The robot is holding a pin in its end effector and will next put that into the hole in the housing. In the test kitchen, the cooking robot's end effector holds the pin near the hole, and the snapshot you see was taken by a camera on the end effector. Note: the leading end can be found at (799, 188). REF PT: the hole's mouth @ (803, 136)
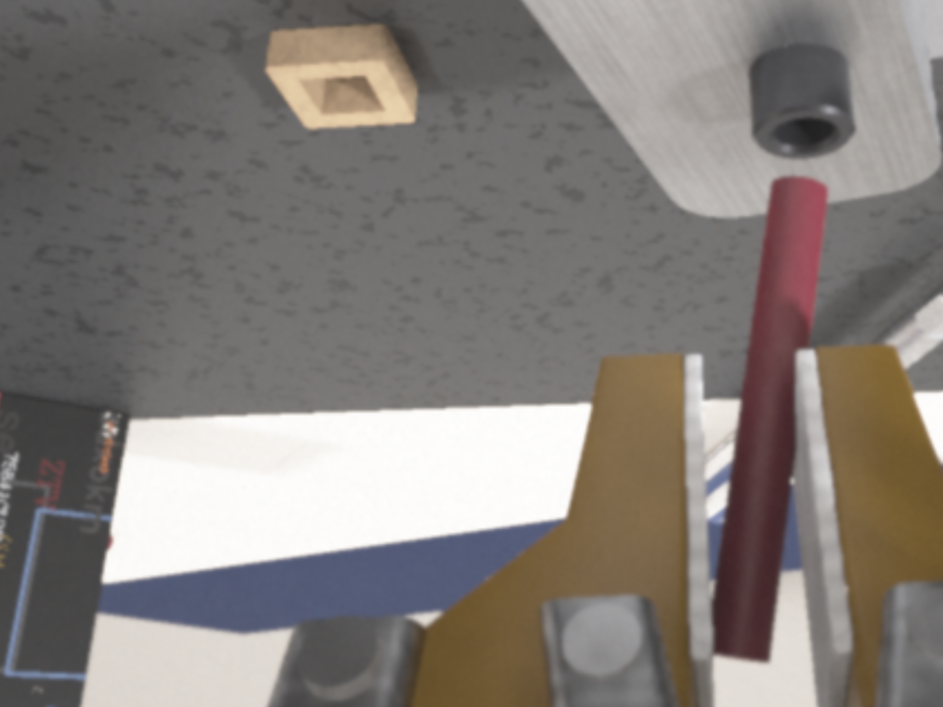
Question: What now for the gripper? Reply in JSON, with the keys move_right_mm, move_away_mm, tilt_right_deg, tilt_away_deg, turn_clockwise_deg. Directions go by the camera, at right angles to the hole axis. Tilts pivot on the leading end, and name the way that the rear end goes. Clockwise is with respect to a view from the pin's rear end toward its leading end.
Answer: {"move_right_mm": 0.7, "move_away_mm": 2.7, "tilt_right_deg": 11, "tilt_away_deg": -3, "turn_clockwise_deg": 0}

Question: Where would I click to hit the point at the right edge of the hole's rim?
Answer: (834, 133)

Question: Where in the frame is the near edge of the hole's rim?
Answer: (802, 120)

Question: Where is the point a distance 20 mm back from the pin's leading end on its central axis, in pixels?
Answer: (768, 419)

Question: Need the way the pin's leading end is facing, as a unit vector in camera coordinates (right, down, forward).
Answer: [0.14, -0.93, 0.35]

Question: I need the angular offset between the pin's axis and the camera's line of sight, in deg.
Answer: 66

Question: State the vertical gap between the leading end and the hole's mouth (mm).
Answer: 7

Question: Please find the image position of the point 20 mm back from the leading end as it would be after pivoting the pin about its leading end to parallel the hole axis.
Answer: (816, 417)

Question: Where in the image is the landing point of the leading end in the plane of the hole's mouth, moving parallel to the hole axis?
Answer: (794, 121)
